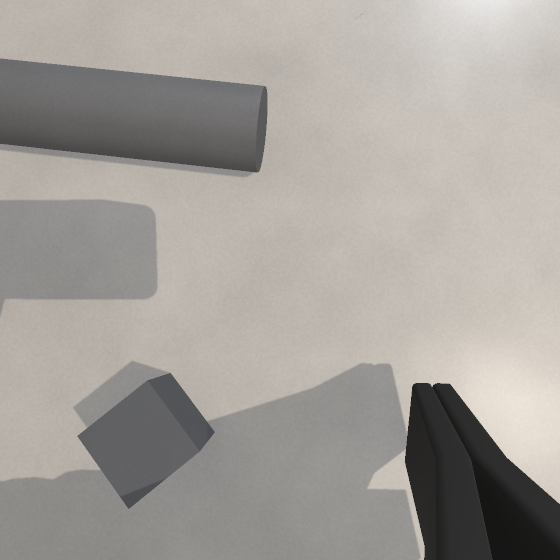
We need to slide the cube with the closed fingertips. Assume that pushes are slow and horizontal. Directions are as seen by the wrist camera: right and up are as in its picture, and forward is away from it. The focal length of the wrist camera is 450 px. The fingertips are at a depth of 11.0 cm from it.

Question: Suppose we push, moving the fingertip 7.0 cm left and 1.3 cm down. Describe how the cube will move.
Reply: It slides, and turns clockwise by about 35° (seen from above).

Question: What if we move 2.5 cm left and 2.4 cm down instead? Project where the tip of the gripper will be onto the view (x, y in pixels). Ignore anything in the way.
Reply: (326, 524)
